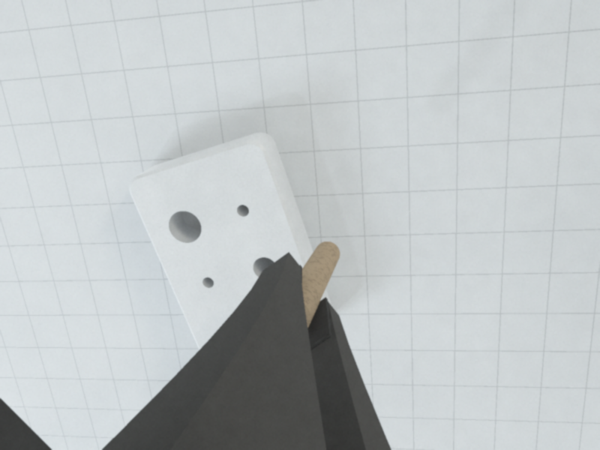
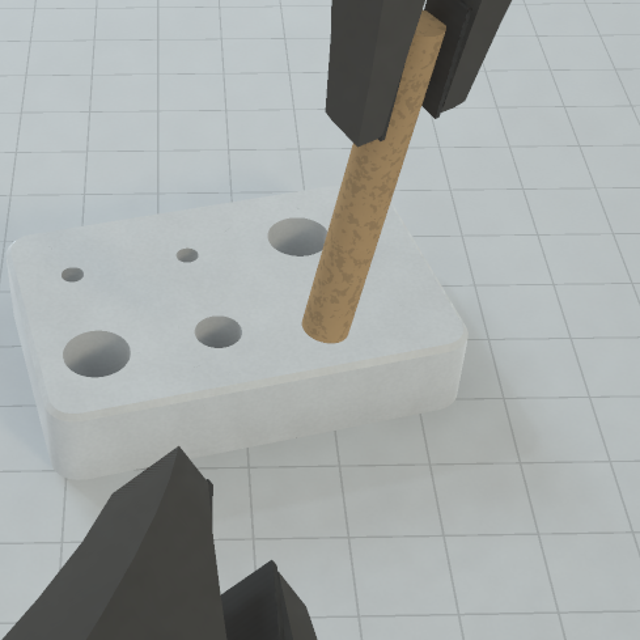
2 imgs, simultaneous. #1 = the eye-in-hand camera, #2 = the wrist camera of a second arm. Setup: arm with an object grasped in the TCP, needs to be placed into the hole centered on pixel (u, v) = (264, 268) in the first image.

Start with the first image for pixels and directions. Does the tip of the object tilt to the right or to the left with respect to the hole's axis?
Right
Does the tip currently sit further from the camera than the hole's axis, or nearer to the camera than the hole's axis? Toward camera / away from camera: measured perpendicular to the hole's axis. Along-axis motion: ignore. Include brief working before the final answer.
The first image: tip at x=327, y=253, hole at x=264, y=268
The second image: tip at x=325, y=327, hole at x=218, y=331
Let g be the gap along the axis, d the offset away from the first image's camera, and s the offset to the right in the first image
s ≈ 18.2 mm
In the first image it looks -12.7 mm out along the axis: 0.47 g + 0.88 d - 0.09 s = -12.7
In the second image it looks 1.0 mm out along the axis: 0.74 g + 0.25 d - 0.63 s = 1.0
Solving: g = 25.7 mm, d = -26.3 mm
Answer: Nearer
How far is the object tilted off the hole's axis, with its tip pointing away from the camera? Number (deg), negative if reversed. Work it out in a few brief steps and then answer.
If it were straight, the object would be seen about 24° from end-on
It's seen about 16° from end-on
Its rear end leans 24 - 16 = 8° nearer to the camera, so its tip points further from the camera
Answer: 8
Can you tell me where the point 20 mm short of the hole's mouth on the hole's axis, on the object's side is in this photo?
x=252, y=292
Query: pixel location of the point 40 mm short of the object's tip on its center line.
x=305, y=293
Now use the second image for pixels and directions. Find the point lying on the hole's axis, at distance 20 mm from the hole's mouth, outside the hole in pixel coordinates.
x=219, y=250
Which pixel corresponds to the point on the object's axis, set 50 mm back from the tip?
x=406, y=59
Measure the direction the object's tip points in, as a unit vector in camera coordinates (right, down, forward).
[-0.17, 0.72, 0.67]
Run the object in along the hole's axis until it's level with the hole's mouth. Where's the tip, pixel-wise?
x=315, y=434
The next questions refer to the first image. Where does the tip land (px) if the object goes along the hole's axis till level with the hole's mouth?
x=334, y=225
